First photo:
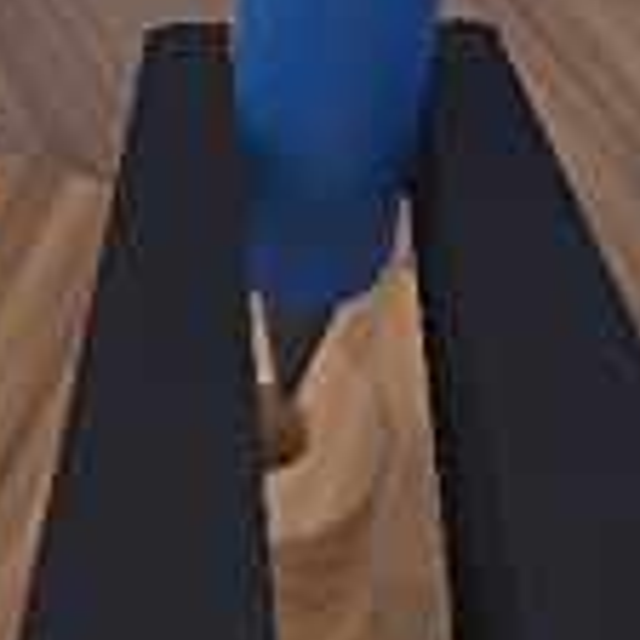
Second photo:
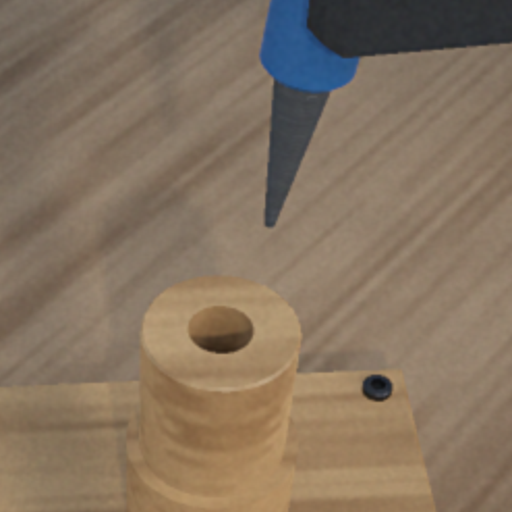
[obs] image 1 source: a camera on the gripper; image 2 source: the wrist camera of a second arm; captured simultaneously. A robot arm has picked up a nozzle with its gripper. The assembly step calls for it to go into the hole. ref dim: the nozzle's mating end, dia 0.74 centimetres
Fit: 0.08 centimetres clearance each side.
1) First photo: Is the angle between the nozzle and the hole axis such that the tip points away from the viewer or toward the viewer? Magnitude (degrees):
Away, 6.4°
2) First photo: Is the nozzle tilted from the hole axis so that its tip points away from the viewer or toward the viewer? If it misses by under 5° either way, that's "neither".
Away
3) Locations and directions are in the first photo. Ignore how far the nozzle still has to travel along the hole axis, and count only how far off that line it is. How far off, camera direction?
6.3 mm too close to the camera.
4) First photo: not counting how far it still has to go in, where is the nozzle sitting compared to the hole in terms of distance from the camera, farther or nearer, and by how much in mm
nearer, 6.3 mm
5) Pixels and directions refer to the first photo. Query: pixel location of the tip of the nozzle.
(286, 393)
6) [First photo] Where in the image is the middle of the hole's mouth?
(258, 427)
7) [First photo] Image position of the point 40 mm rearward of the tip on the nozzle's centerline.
(327, 92)
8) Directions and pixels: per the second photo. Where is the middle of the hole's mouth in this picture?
(220, 329)
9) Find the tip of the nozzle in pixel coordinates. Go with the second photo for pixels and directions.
(269, 224)
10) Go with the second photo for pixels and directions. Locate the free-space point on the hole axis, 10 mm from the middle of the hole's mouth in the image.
(225, 274)
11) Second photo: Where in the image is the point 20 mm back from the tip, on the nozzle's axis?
(302, 86)
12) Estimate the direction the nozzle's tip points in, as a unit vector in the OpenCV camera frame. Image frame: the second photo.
[-0.11, 0.60, 0.79]
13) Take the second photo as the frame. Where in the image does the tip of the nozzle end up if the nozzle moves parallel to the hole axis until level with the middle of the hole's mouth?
(259, 310)
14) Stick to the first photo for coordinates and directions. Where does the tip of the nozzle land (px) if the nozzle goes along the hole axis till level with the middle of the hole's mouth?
(273, 493)
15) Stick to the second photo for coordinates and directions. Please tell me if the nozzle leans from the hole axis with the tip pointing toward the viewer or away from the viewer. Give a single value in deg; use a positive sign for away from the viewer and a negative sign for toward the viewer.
-2.8
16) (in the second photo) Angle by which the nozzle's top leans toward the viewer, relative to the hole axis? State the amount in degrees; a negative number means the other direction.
-2.8
